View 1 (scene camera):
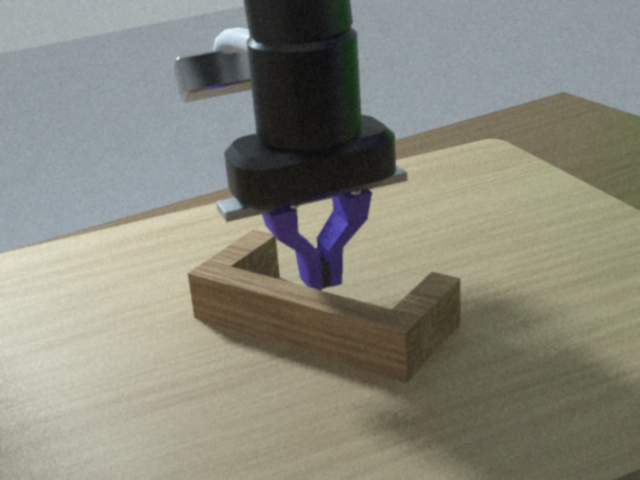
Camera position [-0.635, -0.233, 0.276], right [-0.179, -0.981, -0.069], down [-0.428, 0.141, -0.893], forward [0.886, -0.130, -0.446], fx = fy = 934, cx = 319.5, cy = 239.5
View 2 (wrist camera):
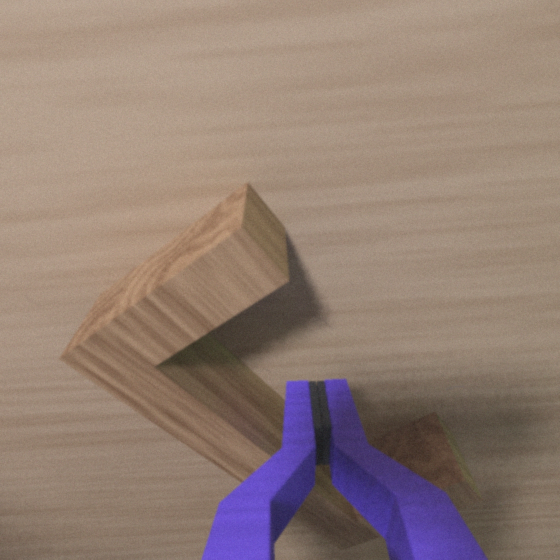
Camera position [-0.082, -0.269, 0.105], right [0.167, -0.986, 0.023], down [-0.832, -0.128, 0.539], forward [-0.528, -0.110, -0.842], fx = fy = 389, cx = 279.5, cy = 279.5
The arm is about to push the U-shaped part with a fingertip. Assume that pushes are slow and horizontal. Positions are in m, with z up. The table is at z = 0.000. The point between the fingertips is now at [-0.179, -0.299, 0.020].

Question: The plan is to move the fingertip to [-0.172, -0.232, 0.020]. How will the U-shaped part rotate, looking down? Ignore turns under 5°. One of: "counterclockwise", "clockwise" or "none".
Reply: counterclockwise
